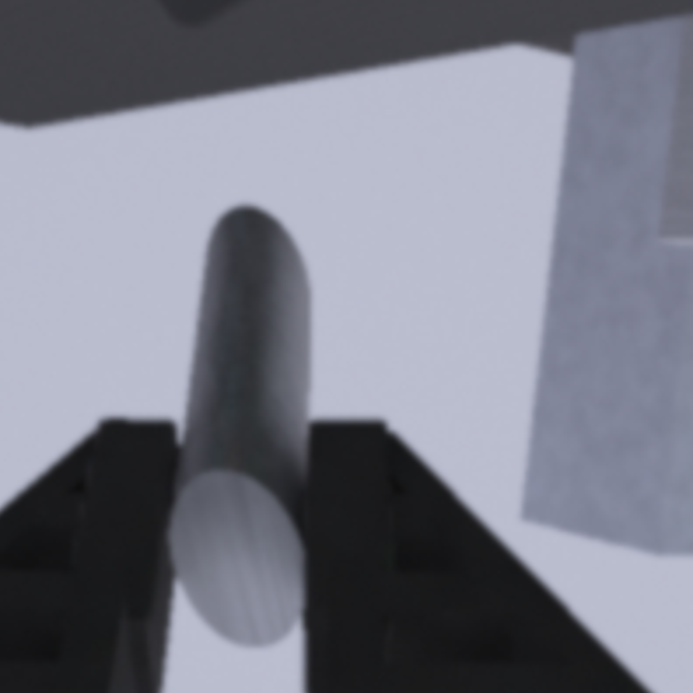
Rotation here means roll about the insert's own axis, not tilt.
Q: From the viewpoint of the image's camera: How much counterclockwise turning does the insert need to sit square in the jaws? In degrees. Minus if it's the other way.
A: -8
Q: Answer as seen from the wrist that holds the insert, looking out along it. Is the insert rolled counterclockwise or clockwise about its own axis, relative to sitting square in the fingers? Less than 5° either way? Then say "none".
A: counterclockwise
